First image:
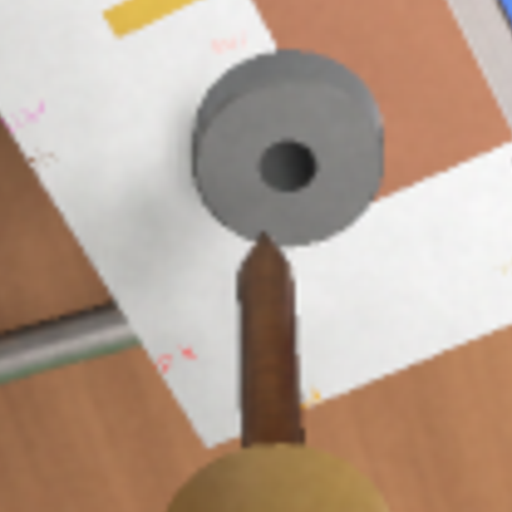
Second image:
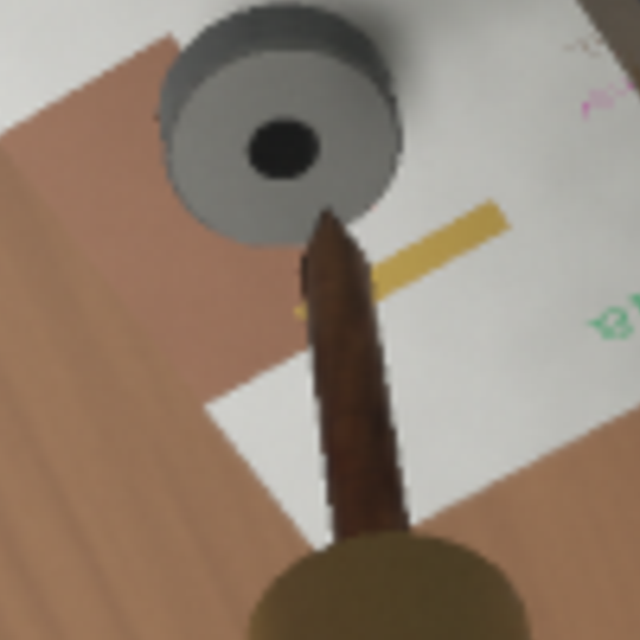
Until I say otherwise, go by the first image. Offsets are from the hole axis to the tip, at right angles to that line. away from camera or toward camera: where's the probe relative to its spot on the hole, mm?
away from camera, 1 mm

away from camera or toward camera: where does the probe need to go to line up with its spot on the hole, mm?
toward camera, 1 mm

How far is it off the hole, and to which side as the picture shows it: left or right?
2 mm to the left

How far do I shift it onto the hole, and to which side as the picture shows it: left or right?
2 mm to the right

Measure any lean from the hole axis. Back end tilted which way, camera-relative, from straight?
Toward the camera.

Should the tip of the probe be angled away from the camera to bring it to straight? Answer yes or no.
no

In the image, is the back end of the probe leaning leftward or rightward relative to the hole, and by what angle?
Rightward, 2°

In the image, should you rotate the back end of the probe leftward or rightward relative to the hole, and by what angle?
Leftward, 2°

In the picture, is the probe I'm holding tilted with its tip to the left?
Yes
